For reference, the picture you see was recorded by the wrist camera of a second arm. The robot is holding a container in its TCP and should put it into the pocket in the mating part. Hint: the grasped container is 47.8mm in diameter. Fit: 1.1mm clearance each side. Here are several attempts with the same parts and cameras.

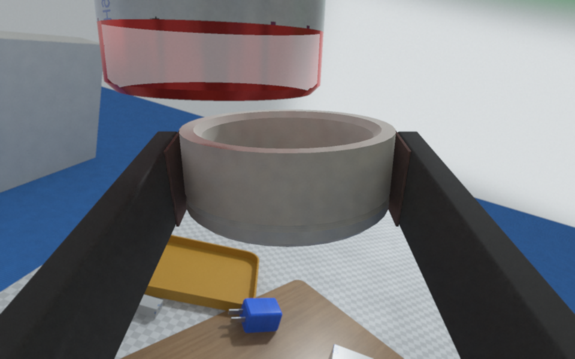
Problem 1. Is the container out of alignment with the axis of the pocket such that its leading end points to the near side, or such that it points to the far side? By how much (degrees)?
Near side, 1 deg
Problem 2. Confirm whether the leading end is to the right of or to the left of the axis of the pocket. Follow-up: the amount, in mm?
Left, 17.8 mm
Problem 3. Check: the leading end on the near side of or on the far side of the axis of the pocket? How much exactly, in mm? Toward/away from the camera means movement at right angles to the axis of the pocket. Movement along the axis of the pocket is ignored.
Near side, 18.2 mm
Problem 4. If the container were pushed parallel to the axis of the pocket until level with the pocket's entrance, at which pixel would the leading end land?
(220,141)

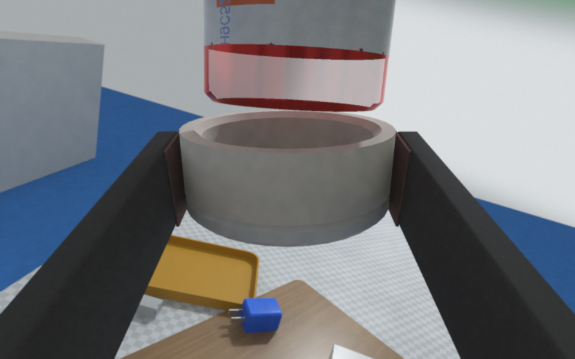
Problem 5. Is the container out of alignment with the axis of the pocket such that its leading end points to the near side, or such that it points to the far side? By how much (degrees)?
Near side, 4 deg
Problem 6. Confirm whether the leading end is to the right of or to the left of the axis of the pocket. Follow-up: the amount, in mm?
Right, 1.7 mm
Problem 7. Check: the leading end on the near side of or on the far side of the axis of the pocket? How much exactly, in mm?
Near side, 5.5 mm
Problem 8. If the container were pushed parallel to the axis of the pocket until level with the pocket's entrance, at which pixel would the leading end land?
(293,129)

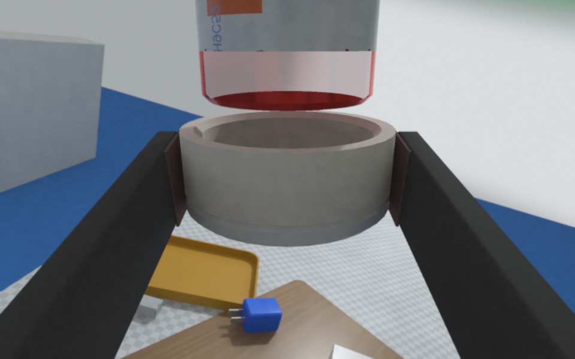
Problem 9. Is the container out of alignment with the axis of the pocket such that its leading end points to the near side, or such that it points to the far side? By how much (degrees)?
0 deg
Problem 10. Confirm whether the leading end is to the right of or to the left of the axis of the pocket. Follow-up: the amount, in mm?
0.0 mm
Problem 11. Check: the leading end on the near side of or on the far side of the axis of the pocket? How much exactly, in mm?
0.0 mm
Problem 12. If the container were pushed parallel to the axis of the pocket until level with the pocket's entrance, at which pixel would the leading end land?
(287,125)
